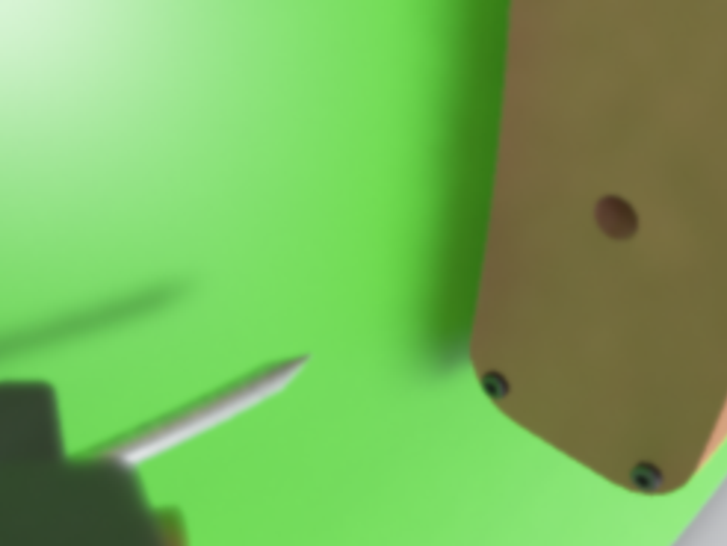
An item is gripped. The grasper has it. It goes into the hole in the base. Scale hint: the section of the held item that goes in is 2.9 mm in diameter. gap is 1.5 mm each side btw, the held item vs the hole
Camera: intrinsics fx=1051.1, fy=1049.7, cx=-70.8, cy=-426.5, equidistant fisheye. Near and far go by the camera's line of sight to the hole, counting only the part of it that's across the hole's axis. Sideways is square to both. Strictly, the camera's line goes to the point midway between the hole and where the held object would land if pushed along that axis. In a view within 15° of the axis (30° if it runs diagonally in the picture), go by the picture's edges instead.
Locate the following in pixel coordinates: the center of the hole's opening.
(616, 218)

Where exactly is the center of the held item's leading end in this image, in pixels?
(309, 355)

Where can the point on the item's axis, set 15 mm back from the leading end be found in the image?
(169, 428)

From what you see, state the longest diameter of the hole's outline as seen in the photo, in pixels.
51 px

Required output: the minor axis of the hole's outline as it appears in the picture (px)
39 px

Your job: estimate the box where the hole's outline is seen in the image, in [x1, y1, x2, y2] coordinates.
[593, 194, 638, 241]

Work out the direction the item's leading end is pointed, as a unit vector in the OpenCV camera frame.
[0.89, 0.01, 0.45]

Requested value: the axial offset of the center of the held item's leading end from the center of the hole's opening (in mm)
36 mm

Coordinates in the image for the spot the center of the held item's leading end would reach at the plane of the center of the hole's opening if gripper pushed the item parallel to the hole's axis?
(569, 160)

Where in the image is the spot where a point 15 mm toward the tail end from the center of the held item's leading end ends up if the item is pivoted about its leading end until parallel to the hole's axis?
(160, 441)

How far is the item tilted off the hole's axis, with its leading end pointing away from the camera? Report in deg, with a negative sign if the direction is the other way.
10.4

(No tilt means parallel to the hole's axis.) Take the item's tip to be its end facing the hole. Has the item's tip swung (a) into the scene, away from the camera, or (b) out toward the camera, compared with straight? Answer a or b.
a

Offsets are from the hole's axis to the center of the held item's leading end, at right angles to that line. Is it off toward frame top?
Yes

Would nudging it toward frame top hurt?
Yes

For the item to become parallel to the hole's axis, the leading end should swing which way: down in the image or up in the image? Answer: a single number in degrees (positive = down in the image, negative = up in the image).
-2.0
